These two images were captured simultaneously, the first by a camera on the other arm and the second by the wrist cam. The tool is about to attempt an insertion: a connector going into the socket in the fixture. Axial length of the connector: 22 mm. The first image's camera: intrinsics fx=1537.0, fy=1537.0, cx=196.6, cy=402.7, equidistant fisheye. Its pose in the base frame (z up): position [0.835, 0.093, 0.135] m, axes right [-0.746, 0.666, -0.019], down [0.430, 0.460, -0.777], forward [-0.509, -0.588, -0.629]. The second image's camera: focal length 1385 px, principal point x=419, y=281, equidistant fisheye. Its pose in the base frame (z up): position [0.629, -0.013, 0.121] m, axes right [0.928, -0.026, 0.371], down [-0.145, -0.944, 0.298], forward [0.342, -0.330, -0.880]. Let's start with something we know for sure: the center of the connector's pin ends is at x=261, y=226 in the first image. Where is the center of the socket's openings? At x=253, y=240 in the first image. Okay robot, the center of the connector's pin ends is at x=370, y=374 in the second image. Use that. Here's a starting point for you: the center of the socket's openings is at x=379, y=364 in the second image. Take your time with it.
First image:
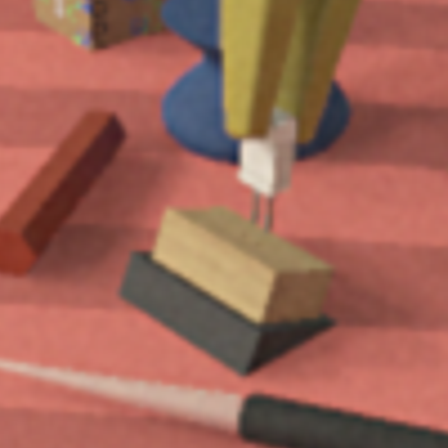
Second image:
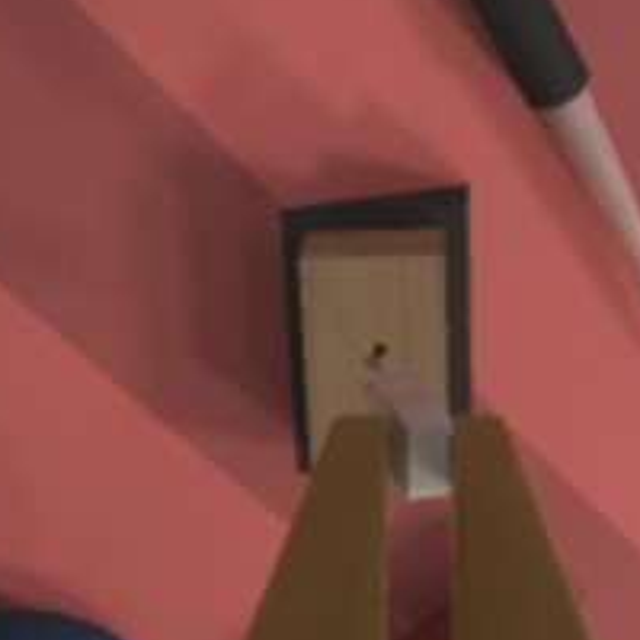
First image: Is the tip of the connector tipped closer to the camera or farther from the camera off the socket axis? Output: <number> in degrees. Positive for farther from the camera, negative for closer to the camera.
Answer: +13
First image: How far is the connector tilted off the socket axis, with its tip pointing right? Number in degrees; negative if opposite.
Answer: +10
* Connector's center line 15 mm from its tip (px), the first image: x=267, y=151
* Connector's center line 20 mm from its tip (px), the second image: x=421, y=450
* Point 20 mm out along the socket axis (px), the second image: x=372, y=443
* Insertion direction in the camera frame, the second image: [0.00, -0.33, 0.94]
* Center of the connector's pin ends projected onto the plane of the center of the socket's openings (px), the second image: x=370, y=364
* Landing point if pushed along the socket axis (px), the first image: x=257, y=240
